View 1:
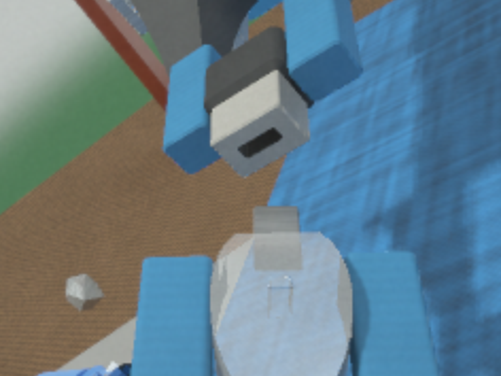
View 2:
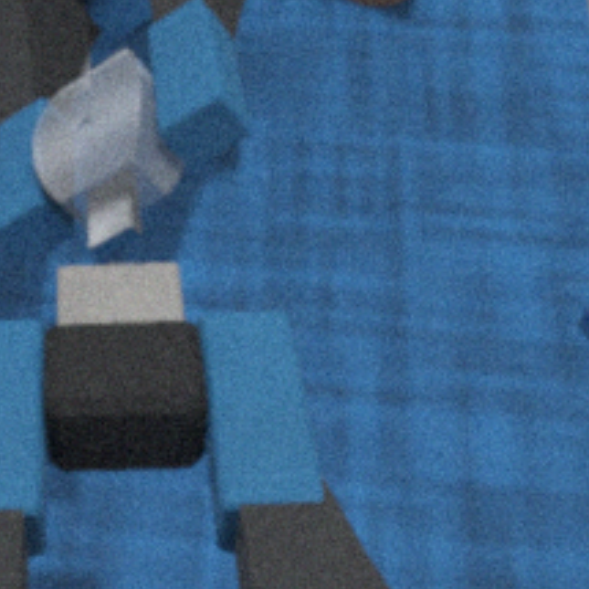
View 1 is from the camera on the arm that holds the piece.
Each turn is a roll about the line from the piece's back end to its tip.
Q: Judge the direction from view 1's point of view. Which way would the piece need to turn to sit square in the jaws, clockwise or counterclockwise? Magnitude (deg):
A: 0 deg

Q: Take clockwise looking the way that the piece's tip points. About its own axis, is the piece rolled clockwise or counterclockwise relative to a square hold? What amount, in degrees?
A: 0 deg
